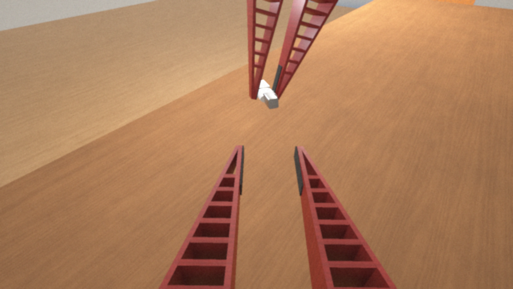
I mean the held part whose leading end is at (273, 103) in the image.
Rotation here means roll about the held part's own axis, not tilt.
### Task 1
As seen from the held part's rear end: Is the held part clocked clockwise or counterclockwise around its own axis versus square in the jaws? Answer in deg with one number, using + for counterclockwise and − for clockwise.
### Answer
-19.9
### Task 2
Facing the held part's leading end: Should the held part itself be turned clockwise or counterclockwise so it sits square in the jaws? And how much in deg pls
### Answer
19.9° clockwise
